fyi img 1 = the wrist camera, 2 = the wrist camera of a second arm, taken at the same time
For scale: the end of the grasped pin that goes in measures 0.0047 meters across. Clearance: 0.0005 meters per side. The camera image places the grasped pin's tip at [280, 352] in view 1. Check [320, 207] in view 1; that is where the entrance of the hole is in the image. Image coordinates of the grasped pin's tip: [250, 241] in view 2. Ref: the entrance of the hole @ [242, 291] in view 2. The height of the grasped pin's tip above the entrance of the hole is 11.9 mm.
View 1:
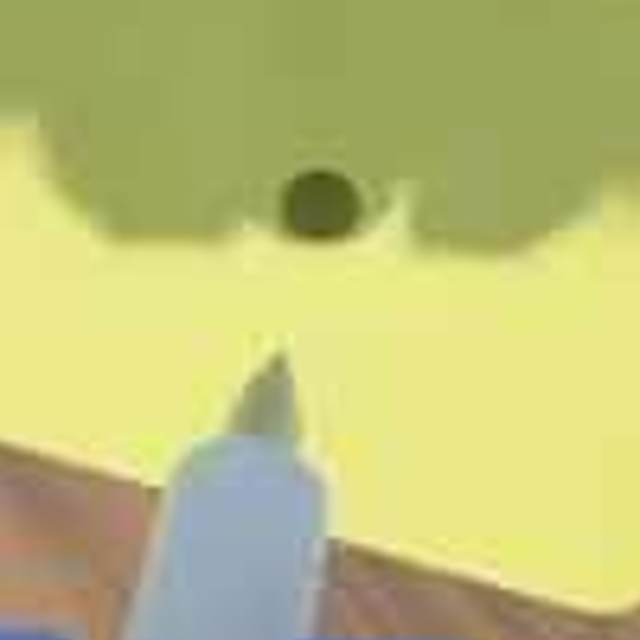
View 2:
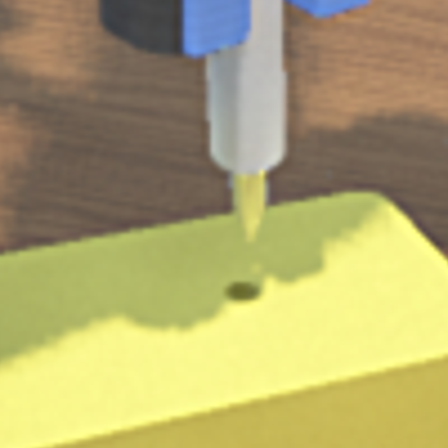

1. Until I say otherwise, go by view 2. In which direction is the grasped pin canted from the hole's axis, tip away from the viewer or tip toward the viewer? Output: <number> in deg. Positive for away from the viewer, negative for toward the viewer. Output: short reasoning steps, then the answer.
If it were straight, the grasped pin would be seen about 59° from end-on
It's seen about 51° from end-on
Its rear end leans 59 - 51 = 8° toward the viewer, so its tip points away from the viewer
Answer: 8
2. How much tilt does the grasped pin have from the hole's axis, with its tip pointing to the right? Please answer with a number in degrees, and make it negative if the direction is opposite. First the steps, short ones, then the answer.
Tip at [250, 241]
30 mm back along its center line: [244, 58]
If it were straight, that would be at [257, 44]
The difference has a component of 12.6 px to the left
At about 7.66 px/mm, that's 12.6 / 7.66 = 1.6 mm
Its rear end leans asin(1.6 / 30) = 3° that way, so its tip points to the right
Answer: 3
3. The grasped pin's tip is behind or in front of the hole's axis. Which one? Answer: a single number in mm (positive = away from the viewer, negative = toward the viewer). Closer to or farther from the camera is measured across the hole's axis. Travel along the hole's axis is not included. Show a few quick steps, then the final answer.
View 2: tip at [250, 241], hole at [242, 291]
View 1: tip at [280, 352], hole at [320, 207]
Let g be the gap along the axis, d the offset away from view 2's camera, and s the offset to the right in view 2
s ≈ 0.8 mm
In view 2 it looks 7.3 mm out along the axis: 0.83 g + 0.55 d = 7.3
In view 1 it looks 9.2 mm out along the axis: 0.48 g - 0.62 d + 0.62 s = 9.2
Solving: g = 12.0 mm, d = -4.8 mm
Answer: -4.8
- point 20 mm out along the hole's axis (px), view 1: [324, 366]
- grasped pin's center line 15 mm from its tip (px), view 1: [248, 497]
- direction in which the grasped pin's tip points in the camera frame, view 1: [0.15, -0.51, 0.85]
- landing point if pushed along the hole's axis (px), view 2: [247, 309]
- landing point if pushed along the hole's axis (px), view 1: [280, 259]
